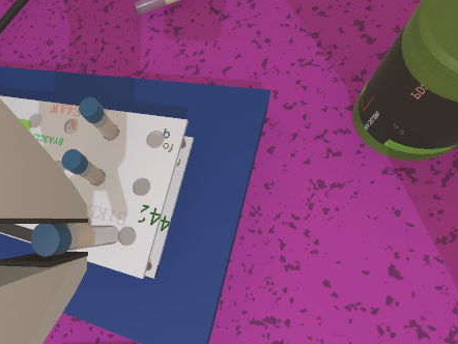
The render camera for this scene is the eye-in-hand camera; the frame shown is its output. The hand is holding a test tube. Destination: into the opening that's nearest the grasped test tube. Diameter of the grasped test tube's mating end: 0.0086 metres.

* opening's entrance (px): (126, 236)
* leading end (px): (111, 234)
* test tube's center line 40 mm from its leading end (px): (59, 238)
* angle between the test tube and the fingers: 6 degrees
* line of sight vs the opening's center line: 23 degrees
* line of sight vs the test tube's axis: 25 degrees
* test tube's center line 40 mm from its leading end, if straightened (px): (62, 218)
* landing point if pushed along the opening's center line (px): (125, 239)
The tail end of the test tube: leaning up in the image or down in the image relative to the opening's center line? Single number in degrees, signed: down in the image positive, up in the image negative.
9
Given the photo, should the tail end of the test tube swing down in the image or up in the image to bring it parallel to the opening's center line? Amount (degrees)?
up, 9 degrees
